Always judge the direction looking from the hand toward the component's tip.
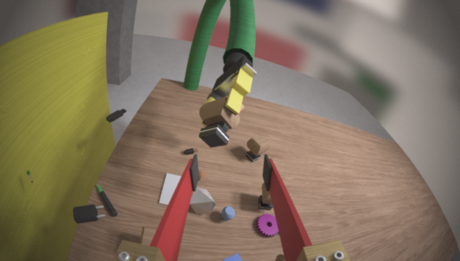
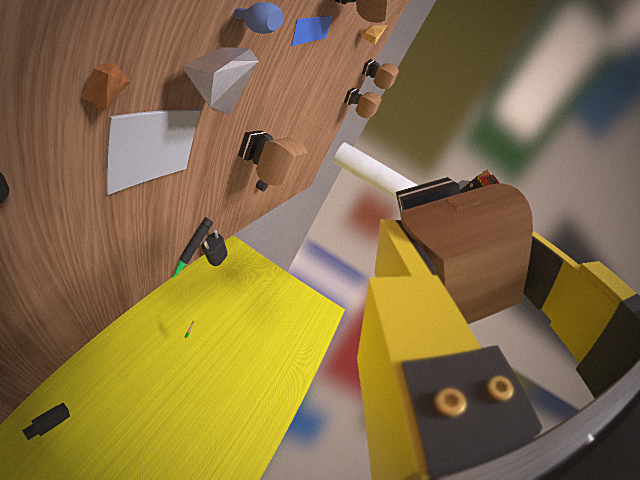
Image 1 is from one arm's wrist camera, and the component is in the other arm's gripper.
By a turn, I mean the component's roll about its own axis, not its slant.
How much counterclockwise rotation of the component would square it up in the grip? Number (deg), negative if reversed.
-19
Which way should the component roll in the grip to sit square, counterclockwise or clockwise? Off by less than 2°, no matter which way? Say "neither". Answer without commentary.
clockwise
